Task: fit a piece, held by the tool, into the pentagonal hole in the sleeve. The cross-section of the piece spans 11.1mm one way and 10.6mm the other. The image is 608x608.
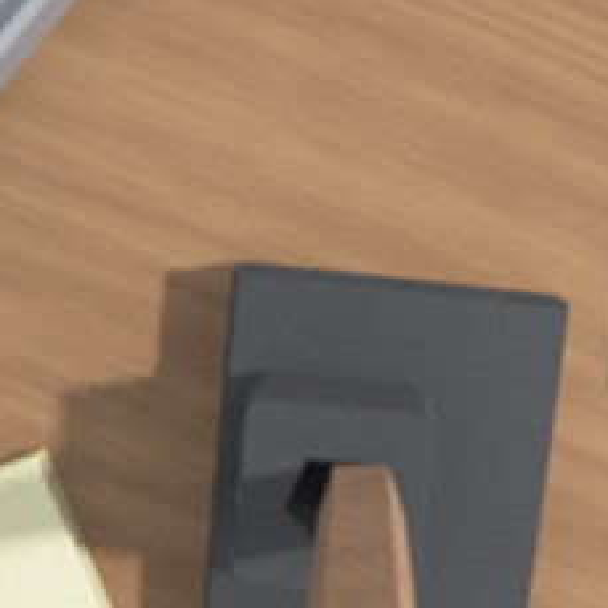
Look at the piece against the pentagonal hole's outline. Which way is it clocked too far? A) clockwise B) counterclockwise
B

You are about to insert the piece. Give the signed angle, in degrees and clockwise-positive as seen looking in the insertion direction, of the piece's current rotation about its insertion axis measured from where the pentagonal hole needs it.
-6°

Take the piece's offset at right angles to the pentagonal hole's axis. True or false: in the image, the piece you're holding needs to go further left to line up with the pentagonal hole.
True

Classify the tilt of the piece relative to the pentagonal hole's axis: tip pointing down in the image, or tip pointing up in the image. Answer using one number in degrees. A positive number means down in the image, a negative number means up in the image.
0

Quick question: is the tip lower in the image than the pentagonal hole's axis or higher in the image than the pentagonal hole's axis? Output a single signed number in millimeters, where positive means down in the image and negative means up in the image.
-1

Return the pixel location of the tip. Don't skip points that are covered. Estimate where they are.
(361, 499)

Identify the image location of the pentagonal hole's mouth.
(331, 501)

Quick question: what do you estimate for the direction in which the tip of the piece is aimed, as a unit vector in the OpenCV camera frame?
[0.00, -0.13, 0.99]

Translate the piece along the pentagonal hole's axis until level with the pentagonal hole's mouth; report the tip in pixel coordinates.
(361, 496)

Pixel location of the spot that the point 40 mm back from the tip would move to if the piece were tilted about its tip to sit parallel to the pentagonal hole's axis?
(361, 596)

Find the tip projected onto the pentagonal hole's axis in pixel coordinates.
(331, 504)

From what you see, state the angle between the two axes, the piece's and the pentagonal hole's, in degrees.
0°
